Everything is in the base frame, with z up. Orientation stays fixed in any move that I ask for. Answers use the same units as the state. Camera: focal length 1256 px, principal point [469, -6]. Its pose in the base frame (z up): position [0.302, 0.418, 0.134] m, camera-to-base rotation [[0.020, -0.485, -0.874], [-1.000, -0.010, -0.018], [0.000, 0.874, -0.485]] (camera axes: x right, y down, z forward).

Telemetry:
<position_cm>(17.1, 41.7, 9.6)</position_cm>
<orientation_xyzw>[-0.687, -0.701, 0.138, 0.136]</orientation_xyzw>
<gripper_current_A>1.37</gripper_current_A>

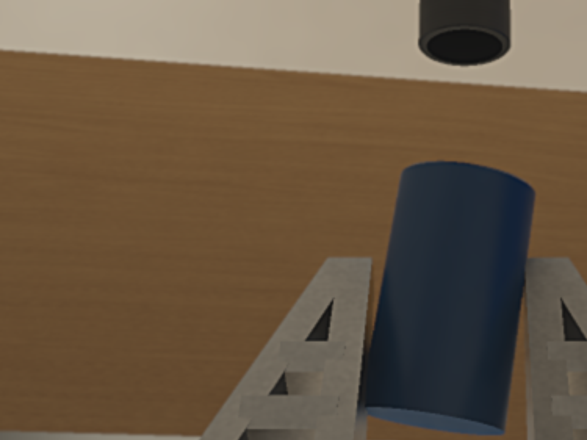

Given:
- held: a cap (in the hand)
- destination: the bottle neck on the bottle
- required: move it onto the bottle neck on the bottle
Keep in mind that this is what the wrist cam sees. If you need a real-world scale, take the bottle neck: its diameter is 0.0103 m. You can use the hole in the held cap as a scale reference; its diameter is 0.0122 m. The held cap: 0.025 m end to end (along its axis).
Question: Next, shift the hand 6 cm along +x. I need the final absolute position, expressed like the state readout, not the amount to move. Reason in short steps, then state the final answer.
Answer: Now at (17.1, 41.7, 9.6)
Move by (6.0, 0.0, 0.0)
x: 17.1 + 6.0 = 23.1
y: 41.7 + 0.0 = 41.7
z: 9.6 + 0.0 = 9.6
Answer: (23.1, 41.7, 9.6)

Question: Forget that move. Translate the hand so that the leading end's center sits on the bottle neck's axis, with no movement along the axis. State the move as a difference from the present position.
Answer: (0.4, 0.0, 0.0)

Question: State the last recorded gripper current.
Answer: 1.37 A
